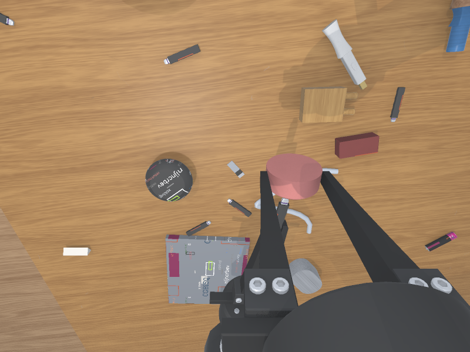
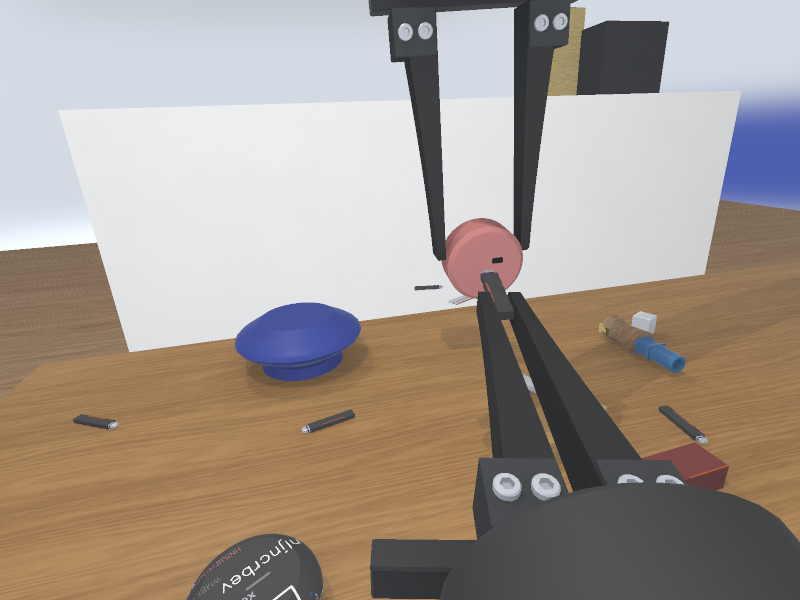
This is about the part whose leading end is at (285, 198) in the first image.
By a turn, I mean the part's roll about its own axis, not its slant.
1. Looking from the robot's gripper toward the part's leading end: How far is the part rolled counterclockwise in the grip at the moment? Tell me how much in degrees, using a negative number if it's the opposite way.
6
